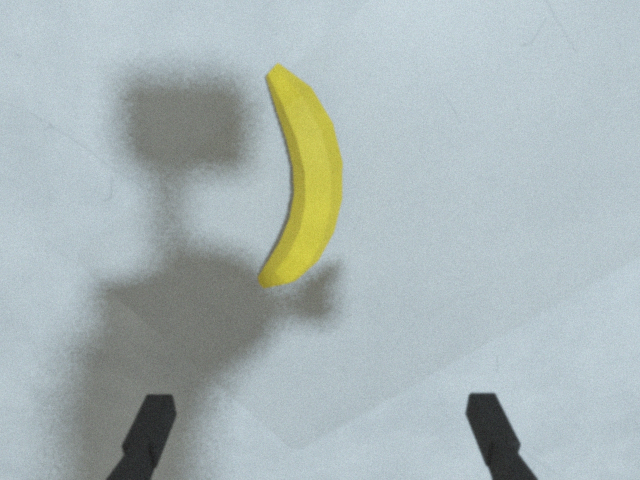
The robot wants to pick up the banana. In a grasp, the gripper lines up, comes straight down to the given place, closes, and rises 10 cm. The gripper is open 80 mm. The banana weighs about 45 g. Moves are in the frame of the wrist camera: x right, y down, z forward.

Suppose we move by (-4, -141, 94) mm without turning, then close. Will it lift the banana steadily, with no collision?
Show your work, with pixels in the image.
Open fingertips: (232, 45) and (394, 44)
Their height above the table: 3 mm
Way in: clear.
Between the pads: nothing. They close 5 mm to the side of it.
Answer: No

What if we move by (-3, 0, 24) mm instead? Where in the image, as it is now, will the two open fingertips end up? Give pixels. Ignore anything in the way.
(190, 377) and (431, 376)

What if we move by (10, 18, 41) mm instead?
(240, 412) and (456, 411)

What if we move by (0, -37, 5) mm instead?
(180, 270) and (459, 269)

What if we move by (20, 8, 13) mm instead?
(254, 412) and (515, 411)

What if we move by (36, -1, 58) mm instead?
(311, 348) and (505, 348)

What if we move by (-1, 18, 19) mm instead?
(191, 438) and (442, 437)

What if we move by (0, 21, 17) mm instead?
(193, 449) and (447, 448)

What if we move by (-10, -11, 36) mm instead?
(180, 336) and (403, 335)
